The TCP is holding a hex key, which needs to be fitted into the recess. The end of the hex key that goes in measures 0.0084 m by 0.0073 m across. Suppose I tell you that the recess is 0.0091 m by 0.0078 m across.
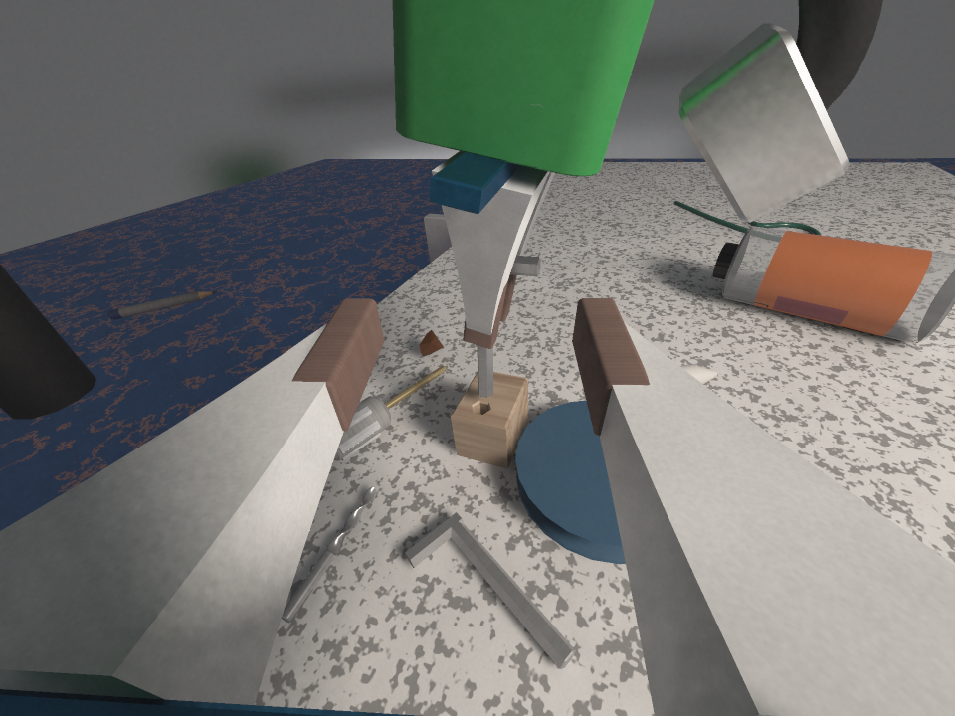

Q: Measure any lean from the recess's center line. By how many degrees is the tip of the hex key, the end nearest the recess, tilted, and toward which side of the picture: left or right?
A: 3° to the left
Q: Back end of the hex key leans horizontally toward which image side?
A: Right
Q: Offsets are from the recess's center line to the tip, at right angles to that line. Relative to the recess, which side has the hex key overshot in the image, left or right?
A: Right
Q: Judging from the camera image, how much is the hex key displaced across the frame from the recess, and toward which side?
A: 3.0 mm toward the right
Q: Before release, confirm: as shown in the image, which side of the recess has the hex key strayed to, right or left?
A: Right
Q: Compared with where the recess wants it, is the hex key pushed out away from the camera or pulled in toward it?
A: Pushed out
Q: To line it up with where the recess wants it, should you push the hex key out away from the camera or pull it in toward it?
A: Pull in
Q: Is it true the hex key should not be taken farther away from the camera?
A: Yes
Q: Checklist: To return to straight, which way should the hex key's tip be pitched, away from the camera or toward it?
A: The tip should be pitched 7° away from the camera.
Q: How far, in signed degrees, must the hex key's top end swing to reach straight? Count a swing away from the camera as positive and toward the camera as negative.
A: -7°
